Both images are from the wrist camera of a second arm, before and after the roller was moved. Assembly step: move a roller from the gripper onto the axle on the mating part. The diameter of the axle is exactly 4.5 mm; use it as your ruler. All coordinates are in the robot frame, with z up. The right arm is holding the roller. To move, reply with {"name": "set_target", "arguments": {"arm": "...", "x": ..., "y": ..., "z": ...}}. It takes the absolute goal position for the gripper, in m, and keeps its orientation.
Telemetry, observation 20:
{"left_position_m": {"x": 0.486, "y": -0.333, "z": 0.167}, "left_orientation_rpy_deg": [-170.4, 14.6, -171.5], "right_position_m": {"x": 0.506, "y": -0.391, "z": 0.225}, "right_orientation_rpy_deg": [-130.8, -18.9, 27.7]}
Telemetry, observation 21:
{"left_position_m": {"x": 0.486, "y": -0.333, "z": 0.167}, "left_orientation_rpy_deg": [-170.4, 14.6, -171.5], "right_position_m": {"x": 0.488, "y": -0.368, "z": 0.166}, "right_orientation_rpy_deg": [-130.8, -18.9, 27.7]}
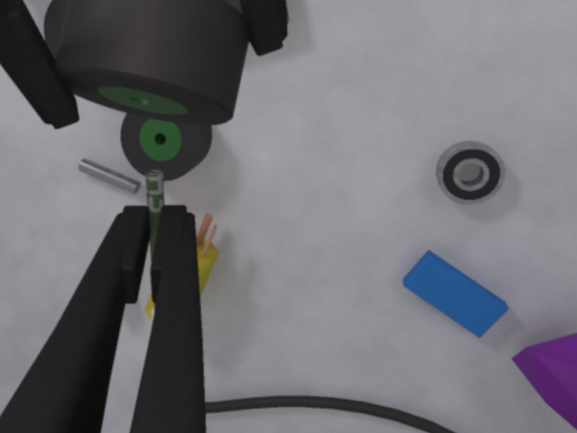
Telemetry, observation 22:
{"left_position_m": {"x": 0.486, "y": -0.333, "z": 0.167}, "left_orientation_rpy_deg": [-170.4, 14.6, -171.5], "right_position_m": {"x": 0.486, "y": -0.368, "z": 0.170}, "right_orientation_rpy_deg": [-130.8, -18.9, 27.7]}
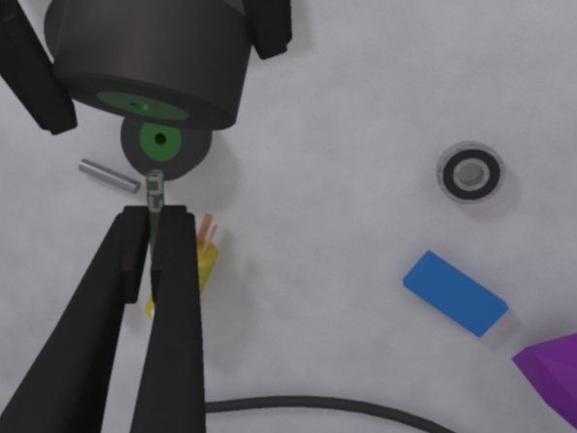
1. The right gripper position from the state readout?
{"x": 0.486, "y": -0.368, "z": 0.170}
